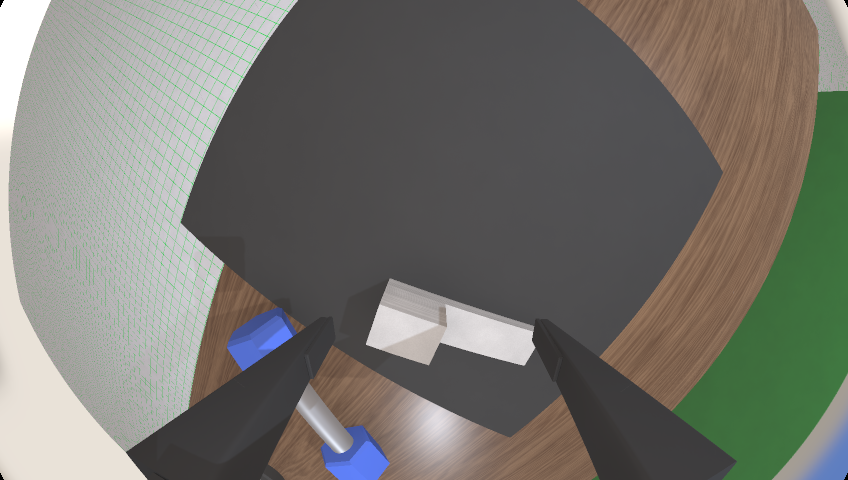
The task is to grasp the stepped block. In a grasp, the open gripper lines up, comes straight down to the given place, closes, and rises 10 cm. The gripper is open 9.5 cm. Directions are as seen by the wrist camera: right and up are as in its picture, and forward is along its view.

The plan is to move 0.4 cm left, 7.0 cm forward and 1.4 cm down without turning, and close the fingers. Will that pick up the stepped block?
Yes

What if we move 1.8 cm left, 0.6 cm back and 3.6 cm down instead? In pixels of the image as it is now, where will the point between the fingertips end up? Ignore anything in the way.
(394, 405)

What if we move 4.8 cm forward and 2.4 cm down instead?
(431, 344)
